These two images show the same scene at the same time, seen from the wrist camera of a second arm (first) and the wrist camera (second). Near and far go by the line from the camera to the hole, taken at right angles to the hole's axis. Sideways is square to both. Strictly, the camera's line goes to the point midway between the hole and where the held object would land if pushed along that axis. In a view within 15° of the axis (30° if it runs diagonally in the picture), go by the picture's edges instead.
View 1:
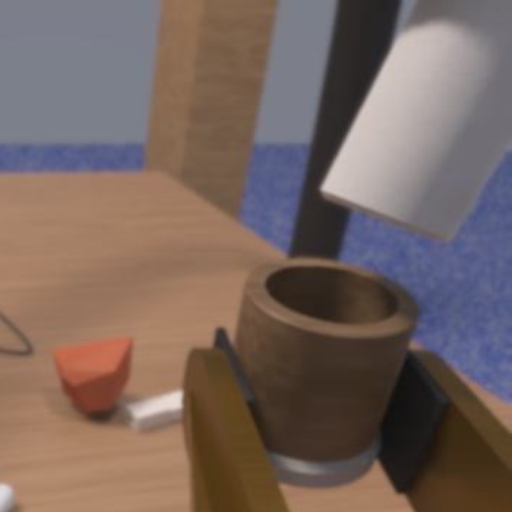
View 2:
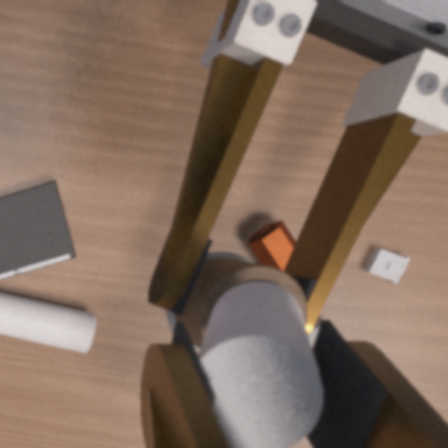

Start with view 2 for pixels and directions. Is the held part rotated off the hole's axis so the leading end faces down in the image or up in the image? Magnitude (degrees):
up, 11 deg
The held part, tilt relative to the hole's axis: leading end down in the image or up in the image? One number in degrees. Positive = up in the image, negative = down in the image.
11
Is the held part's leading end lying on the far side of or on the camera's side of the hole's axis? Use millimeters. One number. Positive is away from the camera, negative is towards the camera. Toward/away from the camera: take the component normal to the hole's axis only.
-5.4
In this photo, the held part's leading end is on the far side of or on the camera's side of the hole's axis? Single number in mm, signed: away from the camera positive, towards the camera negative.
-5.4
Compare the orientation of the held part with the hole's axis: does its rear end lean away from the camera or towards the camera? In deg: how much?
towards, 19 deg
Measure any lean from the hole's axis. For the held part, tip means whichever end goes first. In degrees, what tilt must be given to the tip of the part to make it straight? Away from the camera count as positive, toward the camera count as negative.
-19°
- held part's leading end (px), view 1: (381, 219)
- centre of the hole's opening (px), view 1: (330, 292)
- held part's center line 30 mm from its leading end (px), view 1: (482, 37)
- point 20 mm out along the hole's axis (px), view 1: (359, 185)
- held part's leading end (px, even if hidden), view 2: (255, 323)
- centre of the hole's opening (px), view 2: (254, 320)
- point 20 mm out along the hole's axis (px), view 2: (285, 334)
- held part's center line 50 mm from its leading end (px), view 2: (253, 380)
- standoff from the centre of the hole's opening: 14.0 mm
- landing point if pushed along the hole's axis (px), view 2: (236, 314)
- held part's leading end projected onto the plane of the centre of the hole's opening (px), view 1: (359, 292)
